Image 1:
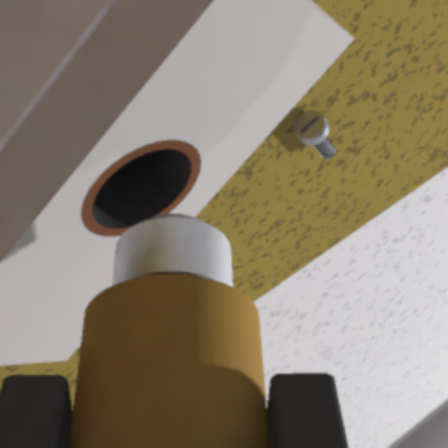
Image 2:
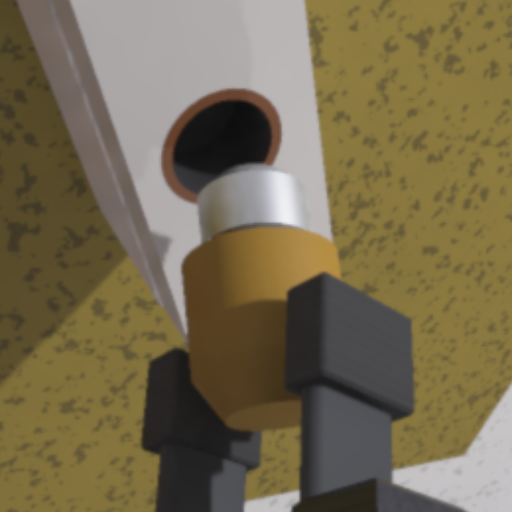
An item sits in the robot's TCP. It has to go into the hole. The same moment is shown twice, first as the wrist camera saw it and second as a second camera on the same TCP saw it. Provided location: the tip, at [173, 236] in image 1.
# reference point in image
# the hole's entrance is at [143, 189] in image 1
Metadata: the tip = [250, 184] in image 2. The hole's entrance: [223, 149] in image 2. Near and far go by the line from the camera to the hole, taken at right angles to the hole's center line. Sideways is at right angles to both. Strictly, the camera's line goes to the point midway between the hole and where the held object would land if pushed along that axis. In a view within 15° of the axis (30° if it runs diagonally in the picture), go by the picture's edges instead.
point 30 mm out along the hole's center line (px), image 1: [242, 343]
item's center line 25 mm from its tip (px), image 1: [170, 401]
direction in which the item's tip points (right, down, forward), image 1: [-0.01, -0.69, 0.73]
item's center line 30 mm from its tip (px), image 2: [271, 359]
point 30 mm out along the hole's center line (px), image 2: [309, 258]
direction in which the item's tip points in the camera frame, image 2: [-0.14, -0.95, 0.27]
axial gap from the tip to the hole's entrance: 10.3 mm
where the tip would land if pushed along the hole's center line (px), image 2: [223, 149]
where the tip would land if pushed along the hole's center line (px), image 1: [143, 190]
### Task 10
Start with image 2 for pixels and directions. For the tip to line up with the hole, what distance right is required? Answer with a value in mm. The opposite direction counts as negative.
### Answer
0.0
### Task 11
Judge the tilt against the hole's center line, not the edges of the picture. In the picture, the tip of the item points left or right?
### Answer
right
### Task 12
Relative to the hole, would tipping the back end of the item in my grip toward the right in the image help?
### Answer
Yes
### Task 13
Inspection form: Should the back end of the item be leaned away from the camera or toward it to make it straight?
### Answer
The back end should be leaned 12° toward the camera.
